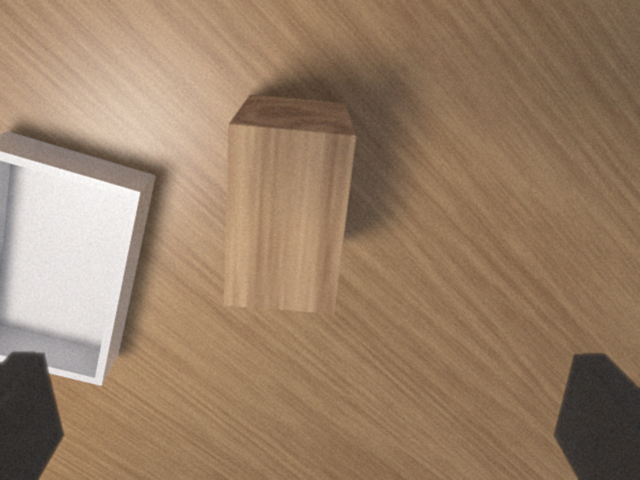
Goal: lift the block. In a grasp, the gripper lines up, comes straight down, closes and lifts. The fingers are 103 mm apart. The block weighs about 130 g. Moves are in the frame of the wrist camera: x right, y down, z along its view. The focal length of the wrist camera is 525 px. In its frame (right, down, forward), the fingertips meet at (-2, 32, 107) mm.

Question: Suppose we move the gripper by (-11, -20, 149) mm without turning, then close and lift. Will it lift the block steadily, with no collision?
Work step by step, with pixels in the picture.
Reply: Open fingertips: (186, 264) and (398, 265)
Their height above the table: 23 mm
Way in: clear.
The fingers overlap it by 45 mm from their tips.
Width at the pads: 44 mm
Once gripped, the pads press on it head-on.
Weight: about 130 g
Center of mass: (289, 196), 35 mm horizontally from the middle of where it's gripped
The pads can hold that.
Answer: Yes

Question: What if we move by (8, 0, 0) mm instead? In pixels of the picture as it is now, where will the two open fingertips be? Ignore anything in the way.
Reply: (95, 394) and (601, 395)

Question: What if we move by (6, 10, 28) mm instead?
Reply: (133, 401) and (533, 402)

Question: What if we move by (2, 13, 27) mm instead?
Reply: (115, 416) and (520, 417)

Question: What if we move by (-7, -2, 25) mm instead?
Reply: (79, 357) and (490, 358)

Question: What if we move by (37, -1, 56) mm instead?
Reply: (265, 339) and (596, 340)

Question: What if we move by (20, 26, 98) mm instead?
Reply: (233, 387) and (497, 388)
